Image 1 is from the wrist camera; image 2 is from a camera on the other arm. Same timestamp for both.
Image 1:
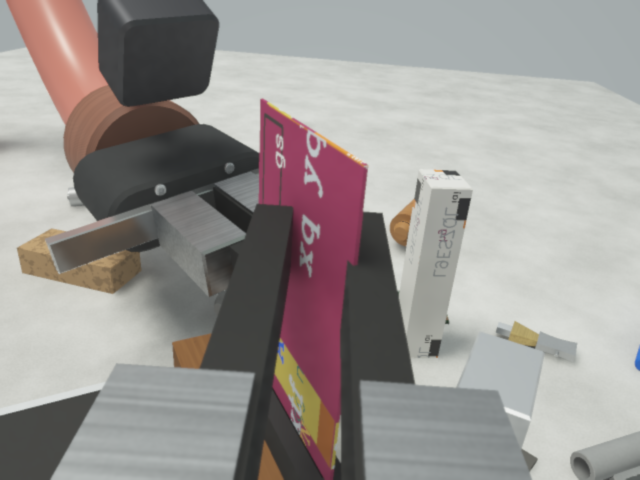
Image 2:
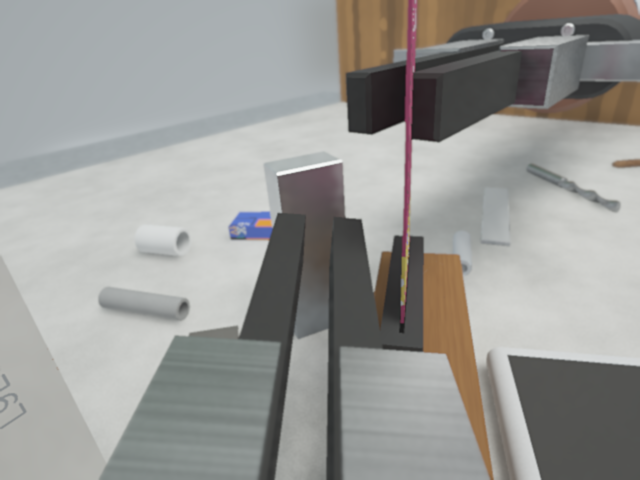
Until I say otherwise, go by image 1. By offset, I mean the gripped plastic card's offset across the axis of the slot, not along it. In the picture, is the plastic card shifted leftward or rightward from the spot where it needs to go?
It's shifted rightward.
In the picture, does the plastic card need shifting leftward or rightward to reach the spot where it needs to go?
It needs shifting leftward.
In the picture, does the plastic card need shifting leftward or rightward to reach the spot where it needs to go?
It needs shifting leftward.
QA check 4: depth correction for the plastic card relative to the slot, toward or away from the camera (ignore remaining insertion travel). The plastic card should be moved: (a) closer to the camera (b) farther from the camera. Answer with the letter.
b
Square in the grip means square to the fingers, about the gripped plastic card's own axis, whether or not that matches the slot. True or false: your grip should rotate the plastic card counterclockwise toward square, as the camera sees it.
False
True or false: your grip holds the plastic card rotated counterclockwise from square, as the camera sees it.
True
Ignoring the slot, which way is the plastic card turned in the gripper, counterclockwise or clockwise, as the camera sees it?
It's turned counterclockwise in the gripper.
